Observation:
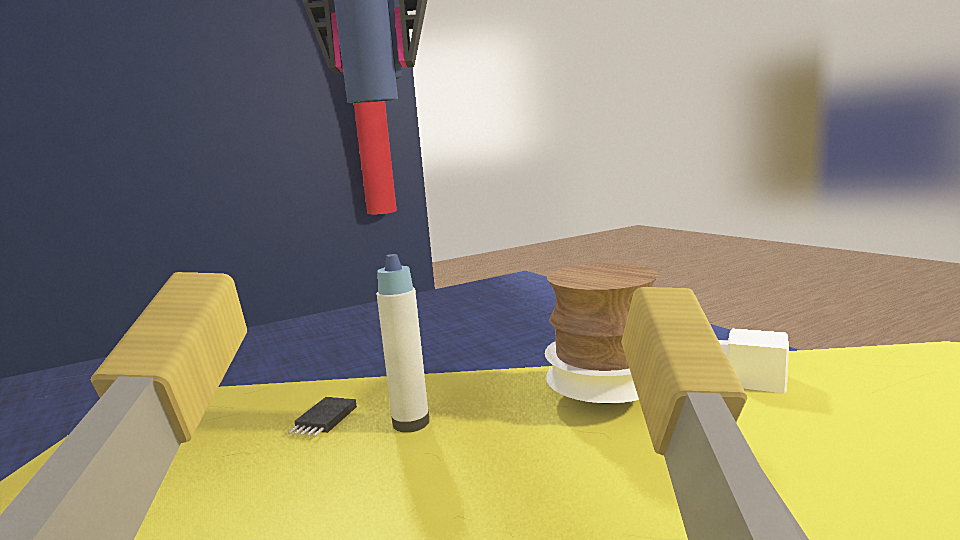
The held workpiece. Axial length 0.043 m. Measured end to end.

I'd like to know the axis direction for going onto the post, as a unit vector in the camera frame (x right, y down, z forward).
[0.08, 0.97, 0.22]
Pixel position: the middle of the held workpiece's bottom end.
[372, 101]
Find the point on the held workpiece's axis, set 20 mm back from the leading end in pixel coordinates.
[366, 50]
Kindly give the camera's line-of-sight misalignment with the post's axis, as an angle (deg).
80
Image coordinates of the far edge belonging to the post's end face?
[391, 254]
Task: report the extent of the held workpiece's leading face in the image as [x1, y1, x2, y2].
[347, 99, 397, 103]
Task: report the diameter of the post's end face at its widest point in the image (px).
11
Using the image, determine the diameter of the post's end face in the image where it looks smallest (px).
2
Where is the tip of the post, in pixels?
[391, 255]
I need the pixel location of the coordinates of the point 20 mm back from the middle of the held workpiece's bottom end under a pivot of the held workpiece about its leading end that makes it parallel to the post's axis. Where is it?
[367, 50]
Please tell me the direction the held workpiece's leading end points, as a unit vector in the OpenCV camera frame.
[0.07, 0.96, 0.27]
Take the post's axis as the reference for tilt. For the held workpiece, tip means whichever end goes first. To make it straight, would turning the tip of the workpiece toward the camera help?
Yes
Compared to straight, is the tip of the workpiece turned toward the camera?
No
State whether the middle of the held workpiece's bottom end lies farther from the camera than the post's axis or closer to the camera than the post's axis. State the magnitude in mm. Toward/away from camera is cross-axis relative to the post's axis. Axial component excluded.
Unclear from this view: somewhere between 4.0 mm closer and 8.0 mm farther. A closer look or another angle would help.
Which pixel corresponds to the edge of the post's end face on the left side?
[386, 255]
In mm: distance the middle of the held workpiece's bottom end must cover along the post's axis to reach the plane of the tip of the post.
66.8 mm
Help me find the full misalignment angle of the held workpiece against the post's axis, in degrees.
3
